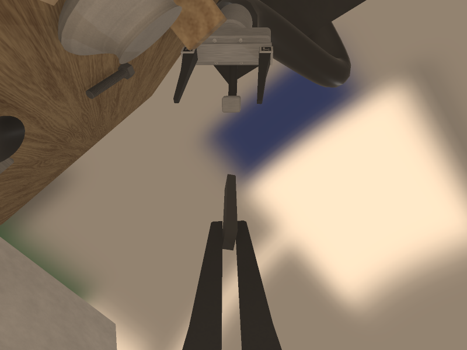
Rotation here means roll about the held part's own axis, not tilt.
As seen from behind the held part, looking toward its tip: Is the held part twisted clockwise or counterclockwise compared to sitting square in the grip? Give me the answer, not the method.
Clockwise
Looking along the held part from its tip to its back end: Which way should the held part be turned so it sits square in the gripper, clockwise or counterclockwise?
Clockwise
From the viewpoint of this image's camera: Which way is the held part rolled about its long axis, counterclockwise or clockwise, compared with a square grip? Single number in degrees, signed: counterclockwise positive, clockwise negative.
-11.2
